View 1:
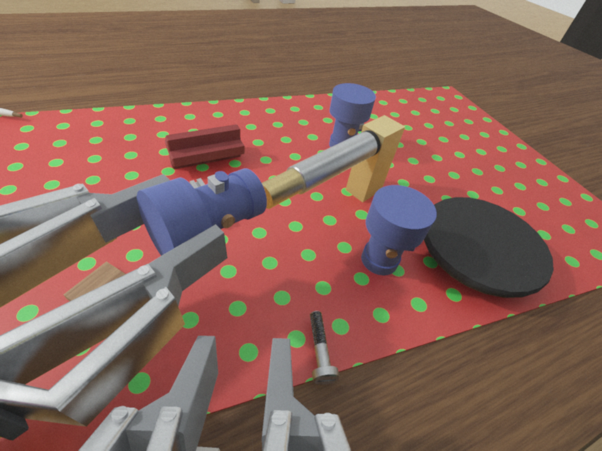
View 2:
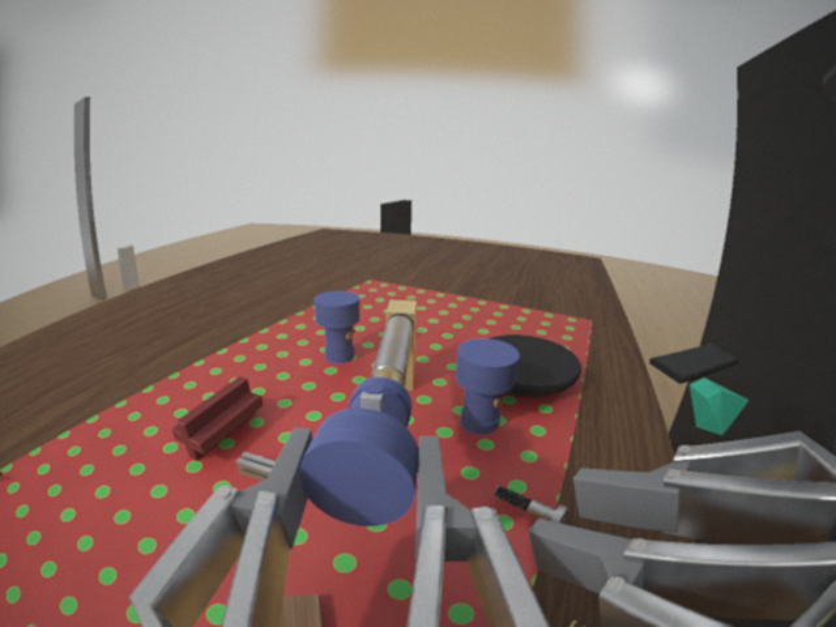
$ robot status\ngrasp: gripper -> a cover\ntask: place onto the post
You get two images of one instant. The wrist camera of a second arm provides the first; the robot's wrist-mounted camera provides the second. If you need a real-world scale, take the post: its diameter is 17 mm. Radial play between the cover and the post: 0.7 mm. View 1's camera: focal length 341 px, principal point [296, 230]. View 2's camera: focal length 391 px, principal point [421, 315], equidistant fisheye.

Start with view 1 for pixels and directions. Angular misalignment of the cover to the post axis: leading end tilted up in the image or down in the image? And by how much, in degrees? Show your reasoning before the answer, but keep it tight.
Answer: Leading end at [252, 191]
50 mm back along its center line: [172, 223]
If it were straight, that would be at [175, 229]
The difference has a component of 6.8 px up in the image
At about 1.97 px/mm, that's 6.8 / 1.97 = 3.5 mm
Its tail end leans asin(3.5 / 50) = 4° that way, so its leading end points down in the image
Answer: down, 4°

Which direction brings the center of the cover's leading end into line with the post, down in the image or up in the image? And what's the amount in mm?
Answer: down, 5.9 mm

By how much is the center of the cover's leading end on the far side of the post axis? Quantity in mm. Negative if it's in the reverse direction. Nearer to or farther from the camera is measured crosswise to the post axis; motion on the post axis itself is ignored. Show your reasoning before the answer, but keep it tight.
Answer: View 1: leading end at [252, 191], post at [264, 196]
View 2: leading end at [382, 403], post at [381, 409]
Let g be the gap along the axis, d the offset away from view 1's camera, and s the offset downward in view 1
s ≈ -5.9 mm
In view 1 it looks 4.7 mm out along the axis: 0.88 g + 0.48 d + 0.01 s = 4.7
In view 2 it looks -0.4 mm across the axis (right is positive): -0.5 d + 0.87 s = -0.4
Solving: g = 10.6 mm, d = -9.5 mm
Answer: -9.5
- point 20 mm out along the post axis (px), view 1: [238, 209]
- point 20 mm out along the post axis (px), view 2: [376, 433]
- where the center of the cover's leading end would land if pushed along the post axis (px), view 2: [384, 391]
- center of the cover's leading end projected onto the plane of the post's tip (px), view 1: [266, 184]

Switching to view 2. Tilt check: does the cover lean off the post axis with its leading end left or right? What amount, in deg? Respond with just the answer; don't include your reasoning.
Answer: right, 3°

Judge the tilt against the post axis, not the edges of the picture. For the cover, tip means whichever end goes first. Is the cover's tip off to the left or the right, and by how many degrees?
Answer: The right, 3°

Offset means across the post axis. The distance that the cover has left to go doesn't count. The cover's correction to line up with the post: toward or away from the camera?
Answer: Away

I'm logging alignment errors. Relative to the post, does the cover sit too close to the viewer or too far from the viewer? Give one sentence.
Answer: It sits too close to the viewer.
